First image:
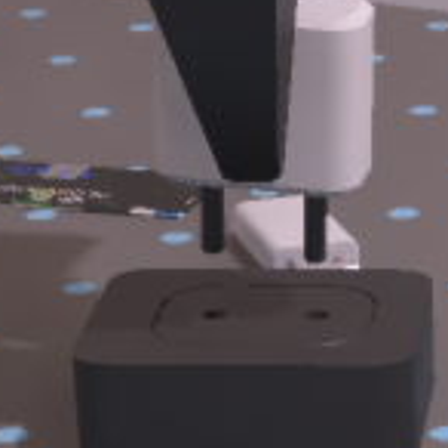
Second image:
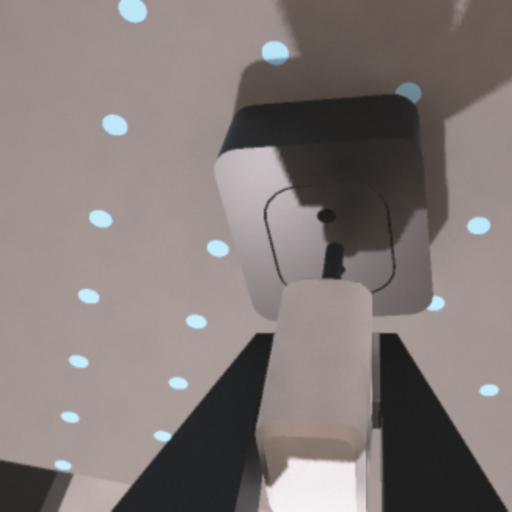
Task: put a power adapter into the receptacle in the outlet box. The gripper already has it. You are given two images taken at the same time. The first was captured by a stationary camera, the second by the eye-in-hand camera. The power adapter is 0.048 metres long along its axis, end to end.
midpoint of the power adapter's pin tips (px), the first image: (263, 255)
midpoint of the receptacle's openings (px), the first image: (265, 314)
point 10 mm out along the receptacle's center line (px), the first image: (262, 262)
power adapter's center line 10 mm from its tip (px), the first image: (263, 203)
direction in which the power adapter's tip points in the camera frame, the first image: [-0.04, 0.89, 0.45]
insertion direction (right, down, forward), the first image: [0.01, 0.91, 0.42]
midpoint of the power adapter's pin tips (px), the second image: (336, 274)
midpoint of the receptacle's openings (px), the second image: (331, 243)
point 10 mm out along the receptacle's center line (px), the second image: (328, 272)
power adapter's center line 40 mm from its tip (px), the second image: (317, 442)
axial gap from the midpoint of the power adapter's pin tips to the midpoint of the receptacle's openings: 10.5 mm
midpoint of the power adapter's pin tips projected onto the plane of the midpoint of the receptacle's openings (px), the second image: (339, 243)
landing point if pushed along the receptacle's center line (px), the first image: (266, 311)

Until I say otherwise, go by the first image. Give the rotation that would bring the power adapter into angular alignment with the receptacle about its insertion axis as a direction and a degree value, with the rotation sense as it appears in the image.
anticlockwise 6.0 deg

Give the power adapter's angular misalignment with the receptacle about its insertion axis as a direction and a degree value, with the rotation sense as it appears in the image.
clockwise 6.0 deg

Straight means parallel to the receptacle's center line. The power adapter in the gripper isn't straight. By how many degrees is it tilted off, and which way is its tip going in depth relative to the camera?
2.3°, tip away from the camera

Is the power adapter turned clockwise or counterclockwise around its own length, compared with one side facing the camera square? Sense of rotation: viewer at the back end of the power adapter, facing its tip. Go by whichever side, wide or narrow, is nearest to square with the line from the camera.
clockwise

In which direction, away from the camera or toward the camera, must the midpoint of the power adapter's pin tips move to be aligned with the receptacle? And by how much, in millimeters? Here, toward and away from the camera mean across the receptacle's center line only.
toward, 2.1 mm
